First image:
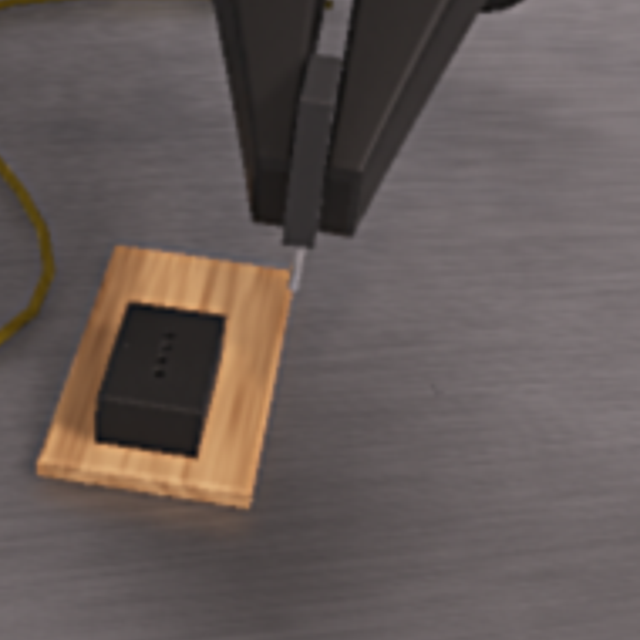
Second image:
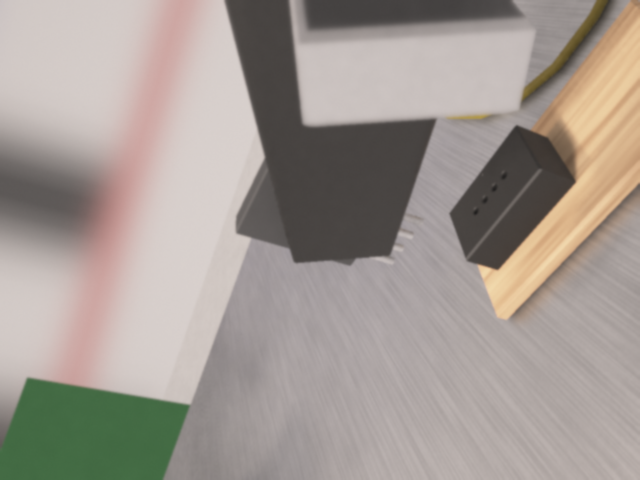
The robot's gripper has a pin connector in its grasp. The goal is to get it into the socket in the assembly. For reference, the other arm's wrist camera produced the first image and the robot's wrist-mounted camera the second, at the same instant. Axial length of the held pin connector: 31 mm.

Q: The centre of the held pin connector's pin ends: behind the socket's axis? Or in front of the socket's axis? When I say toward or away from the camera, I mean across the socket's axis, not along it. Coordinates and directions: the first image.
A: In front
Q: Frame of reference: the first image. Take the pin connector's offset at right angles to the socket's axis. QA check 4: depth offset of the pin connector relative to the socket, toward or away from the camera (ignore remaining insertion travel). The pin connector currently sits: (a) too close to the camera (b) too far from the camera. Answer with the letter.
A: a
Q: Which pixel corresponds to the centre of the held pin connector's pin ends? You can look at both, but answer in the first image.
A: [296, 269]
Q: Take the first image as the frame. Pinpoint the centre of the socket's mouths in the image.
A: [163, 353]
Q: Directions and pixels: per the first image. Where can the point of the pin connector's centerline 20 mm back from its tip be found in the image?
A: [312, 146]
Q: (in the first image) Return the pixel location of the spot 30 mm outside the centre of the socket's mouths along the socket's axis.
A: [177, 184]
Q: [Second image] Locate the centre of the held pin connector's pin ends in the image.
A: [406, 241]
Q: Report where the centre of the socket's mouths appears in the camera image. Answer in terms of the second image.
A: [489, 193]
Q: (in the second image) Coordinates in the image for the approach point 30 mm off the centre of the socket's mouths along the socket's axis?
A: [366, 150]
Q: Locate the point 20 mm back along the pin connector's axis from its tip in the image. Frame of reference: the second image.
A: [308, 211]
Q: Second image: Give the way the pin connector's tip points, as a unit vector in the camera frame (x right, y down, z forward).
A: [0.90, 0.27, 0.34]
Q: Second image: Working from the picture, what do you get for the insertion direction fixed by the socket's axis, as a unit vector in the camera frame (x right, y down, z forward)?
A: [0.90, 0.26, 0.34]
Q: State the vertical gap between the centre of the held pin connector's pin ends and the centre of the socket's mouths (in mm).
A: 22
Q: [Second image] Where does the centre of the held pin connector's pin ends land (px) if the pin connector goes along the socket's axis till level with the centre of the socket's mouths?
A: [502, 270]
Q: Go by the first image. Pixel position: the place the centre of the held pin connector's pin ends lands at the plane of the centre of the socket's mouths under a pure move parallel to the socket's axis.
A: [280, 390]
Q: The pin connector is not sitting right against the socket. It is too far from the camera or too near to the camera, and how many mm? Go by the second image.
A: Too near to the camera, by 13 mm.
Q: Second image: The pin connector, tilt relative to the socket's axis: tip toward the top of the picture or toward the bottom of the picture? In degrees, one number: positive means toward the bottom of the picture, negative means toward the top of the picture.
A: 1
